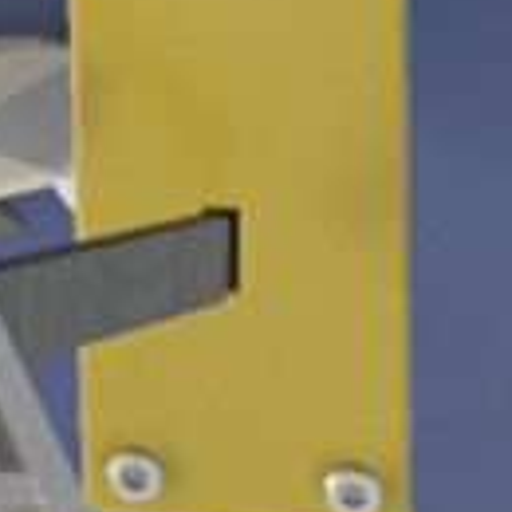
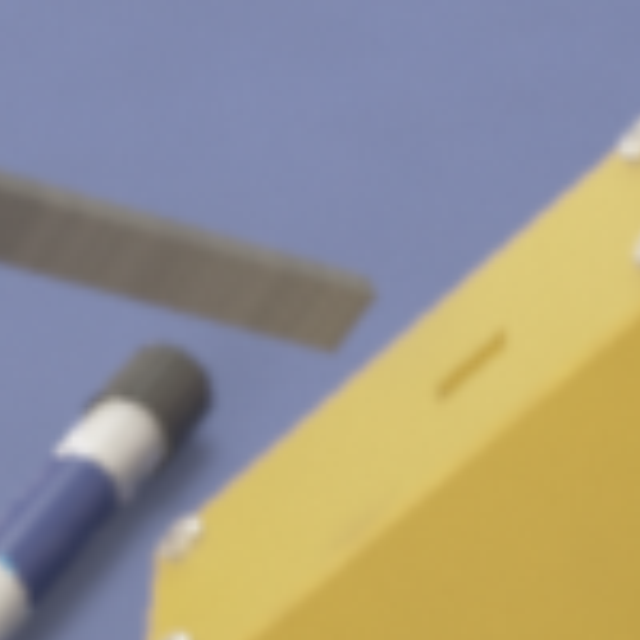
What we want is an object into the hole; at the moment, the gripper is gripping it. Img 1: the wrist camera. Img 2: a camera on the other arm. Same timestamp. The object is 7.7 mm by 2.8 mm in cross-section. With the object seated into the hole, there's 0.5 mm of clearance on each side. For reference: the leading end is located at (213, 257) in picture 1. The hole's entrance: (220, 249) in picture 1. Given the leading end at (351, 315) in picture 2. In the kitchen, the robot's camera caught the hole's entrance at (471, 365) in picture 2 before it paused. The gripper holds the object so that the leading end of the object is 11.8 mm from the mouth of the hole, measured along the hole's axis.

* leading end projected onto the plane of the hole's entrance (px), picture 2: (439, 393)
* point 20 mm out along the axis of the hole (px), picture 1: (212, 338)
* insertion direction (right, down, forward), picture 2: [0.72, 0.61, 0.33]
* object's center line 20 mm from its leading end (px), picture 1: (107, 286)
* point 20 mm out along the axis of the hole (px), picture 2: (320, 231)
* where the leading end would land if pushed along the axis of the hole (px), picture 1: (218, 209)
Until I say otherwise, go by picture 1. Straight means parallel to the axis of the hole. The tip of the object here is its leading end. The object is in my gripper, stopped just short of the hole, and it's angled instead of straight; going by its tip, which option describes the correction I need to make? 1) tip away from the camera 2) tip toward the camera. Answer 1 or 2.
2
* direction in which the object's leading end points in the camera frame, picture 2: [0.81, 0.19, 0.55]
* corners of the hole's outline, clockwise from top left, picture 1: (199, 206), (239, 208), (241, 293), (201, 291)
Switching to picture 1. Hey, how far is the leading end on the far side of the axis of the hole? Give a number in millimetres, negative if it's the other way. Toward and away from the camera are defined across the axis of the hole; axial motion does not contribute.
-4
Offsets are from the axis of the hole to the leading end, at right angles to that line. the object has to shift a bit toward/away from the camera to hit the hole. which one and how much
away, 4 mm
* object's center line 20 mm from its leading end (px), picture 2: (177, 267)
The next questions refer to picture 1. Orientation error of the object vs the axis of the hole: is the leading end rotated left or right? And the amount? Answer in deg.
25° right
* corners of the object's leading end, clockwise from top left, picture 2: (369, 276), (378, 295), (334, 355), (325, 335)
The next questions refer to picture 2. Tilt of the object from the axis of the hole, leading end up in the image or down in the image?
up
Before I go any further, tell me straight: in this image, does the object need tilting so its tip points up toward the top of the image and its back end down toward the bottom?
No
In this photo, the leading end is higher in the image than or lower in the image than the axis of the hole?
lower
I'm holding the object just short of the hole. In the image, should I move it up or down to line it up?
up
